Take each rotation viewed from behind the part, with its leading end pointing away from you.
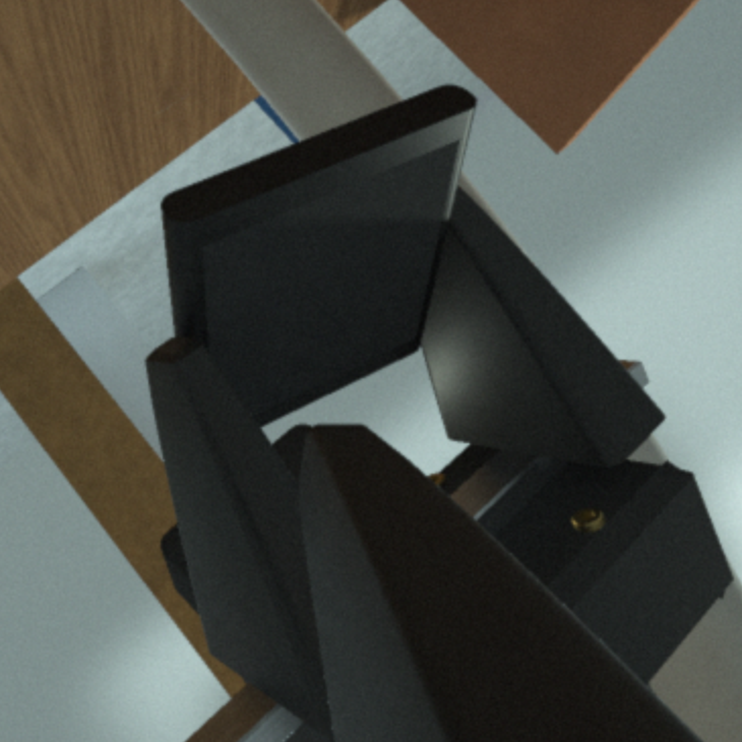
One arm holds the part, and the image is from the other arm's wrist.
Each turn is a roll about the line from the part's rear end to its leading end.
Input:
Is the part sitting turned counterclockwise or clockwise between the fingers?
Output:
Counterclockwise
